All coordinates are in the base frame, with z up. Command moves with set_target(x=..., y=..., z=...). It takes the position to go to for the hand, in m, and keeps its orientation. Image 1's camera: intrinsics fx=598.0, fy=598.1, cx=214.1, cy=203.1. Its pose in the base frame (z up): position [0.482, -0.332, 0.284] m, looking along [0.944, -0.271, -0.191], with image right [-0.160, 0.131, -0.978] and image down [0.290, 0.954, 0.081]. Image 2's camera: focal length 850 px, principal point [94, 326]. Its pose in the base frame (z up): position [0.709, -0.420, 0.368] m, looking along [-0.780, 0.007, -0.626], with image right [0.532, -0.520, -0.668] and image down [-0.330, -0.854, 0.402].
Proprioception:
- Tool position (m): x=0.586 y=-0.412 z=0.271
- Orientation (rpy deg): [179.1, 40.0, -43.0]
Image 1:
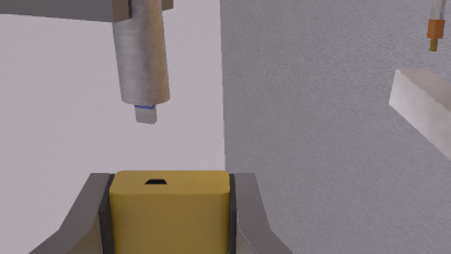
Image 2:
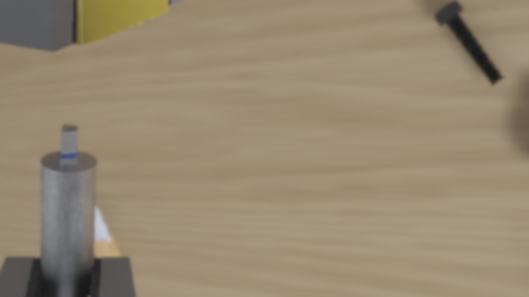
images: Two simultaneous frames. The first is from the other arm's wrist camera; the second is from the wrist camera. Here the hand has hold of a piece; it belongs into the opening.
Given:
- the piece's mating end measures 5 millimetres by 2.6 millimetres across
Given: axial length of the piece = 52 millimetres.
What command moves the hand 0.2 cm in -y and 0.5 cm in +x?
set_target(x=0.591, y=-0.414, z=0.271)
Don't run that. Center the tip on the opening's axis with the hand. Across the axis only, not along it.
set_target(x=0.587, y=-0.413, z=0.270)
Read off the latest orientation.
[179.1, 40.0, -43.0]
